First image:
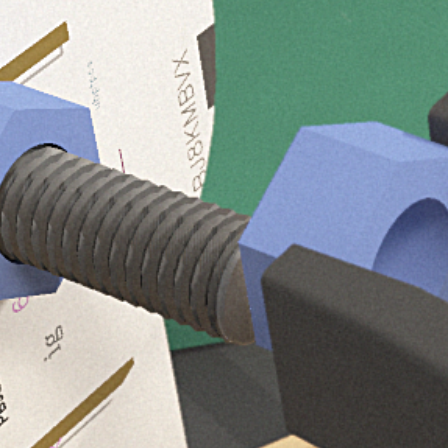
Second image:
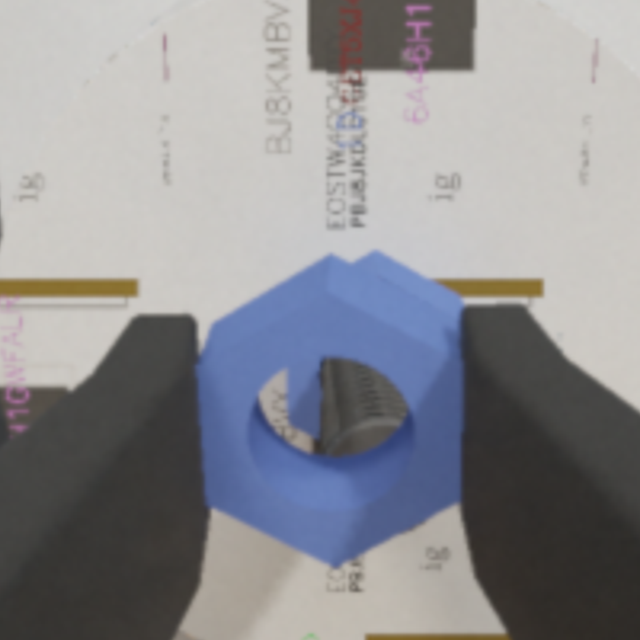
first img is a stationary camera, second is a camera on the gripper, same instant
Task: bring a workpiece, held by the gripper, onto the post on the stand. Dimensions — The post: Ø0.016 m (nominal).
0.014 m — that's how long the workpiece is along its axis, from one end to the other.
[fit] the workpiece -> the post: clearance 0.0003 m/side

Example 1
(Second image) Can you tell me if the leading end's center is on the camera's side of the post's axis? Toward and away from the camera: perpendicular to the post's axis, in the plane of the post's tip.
yes
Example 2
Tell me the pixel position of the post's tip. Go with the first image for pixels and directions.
(260,287)
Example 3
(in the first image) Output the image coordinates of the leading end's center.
(314,231)
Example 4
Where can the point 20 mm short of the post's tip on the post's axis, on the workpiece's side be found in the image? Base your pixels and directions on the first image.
(394,336)
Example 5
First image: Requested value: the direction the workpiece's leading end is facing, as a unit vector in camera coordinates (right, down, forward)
[-0.83, -0.34, 0.44]
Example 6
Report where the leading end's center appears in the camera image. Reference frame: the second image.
(335,386)
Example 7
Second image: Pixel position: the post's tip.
(383,481)
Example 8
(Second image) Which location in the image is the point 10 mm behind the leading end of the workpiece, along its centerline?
(332,421)
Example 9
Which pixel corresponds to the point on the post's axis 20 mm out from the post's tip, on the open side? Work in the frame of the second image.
(388,557)
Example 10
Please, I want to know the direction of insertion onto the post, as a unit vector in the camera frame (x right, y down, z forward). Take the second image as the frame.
[-0.01, -0.39, 0.92]
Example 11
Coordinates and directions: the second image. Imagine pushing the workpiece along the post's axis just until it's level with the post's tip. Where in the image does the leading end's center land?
(335,341)
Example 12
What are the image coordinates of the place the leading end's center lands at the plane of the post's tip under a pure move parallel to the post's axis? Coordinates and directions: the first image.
(214,195)
